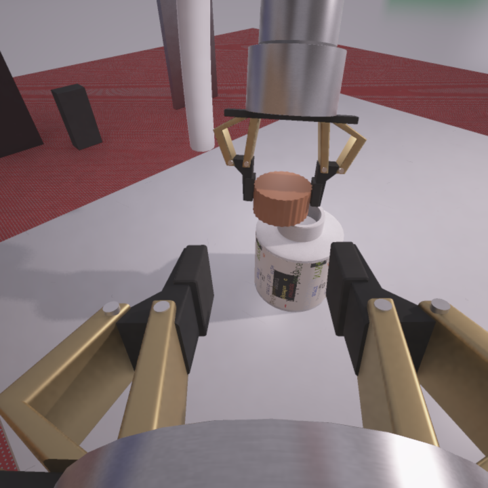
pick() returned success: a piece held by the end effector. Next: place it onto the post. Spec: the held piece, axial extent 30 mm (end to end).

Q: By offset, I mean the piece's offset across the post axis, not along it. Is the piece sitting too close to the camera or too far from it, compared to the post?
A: Too close
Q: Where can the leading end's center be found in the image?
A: (280, 210)
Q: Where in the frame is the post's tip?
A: (301, 212)
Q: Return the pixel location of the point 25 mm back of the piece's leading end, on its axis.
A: (282, 189)
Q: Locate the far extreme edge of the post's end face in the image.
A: (303, 199)
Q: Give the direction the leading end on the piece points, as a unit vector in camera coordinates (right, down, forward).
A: [-0.02, 0.76, 0.65]
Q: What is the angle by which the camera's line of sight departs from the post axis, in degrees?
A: 53 deg
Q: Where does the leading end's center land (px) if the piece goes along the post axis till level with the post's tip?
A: (279, 216)
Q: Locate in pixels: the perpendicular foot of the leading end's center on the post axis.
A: (302, 206)
